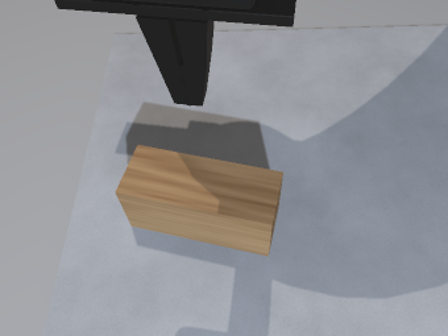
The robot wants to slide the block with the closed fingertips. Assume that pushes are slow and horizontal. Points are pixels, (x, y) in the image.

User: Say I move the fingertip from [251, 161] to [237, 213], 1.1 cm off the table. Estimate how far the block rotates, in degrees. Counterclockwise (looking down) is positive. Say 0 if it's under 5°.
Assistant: -26

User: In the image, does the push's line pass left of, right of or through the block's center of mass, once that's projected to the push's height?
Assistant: Right of it

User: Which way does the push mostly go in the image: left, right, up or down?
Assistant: down
